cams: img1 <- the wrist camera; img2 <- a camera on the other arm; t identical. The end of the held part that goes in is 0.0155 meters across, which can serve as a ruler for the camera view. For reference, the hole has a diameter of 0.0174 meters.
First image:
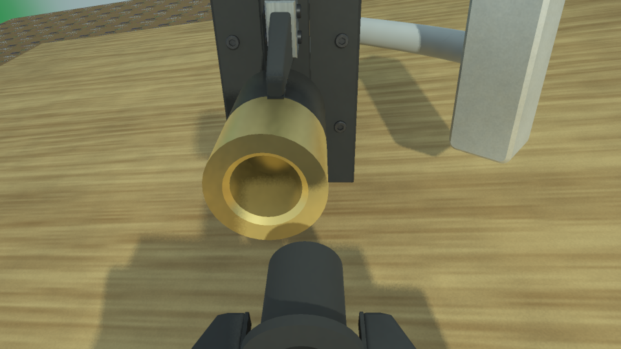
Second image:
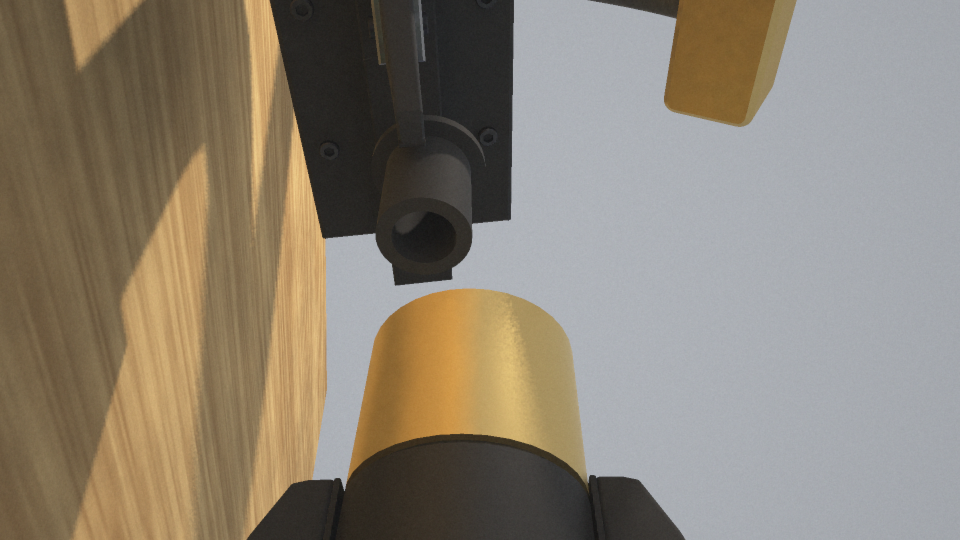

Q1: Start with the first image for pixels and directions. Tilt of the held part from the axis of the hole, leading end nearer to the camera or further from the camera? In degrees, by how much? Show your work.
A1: If it were straight, the held part would be seen about 44° from end-on
It's seen about 46° from end-on
Its back end leans 46 - 44 = 2° further from the camera, so its leading end points nearer to the camera
So: Nearer, 2°

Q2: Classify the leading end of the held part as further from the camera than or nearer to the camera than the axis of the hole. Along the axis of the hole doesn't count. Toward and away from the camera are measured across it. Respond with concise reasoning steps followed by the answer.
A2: The first image: leading end at (305, 268), hole at (265, 191)
The second image: leading end at (424, 237), hole at (472, 362)
Let g be the gap along the axis, d the offset away from the first image's camera, and s the offset to the right in the first image
s ≈ 10.8 mm
In the first image it looks 14.4 mm out along the axis: 0.56 g + 0.83 d - 0.08 s = 14.4
In the second image it looks 19.5 mm out along the axis: 0.75 g - 0.13 d + 0.65 s = 19.5
Solving: g = 17.8 mm, d = 6.4 mm
So: Further

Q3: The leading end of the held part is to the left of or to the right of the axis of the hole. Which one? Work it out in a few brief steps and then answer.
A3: Leading end at (305, 268), hole at (265, 191)
Gap along the axis ≈ 17.8 mm
Pushed straight in, it lands at (307, 217)
Its miss has a component of 44.9 px to the right
Scale that way ≈ 4.16 px/mm
Offset = 44.9 / 4.16 = 10.8 mm
So: Right
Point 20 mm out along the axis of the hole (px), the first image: (254, 246)
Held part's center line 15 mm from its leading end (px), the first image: (303, 330)
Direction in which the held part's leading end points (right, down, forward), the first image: [0.01, -0.55, 0.84]
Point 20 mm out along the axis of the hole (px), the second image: (475, 274)
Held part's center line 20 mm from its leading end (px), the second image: (428, 171)
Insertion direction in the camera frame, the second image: [-0.02, 0.65, -0.76]
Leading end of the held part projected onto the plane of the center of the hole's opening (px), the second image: (413, 315)

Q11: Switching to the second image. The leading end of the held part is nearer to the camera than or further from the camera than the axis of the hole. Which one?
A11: Nearer

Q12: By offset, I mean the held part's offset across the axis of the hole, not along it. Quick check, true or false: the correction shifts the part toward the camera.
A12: False
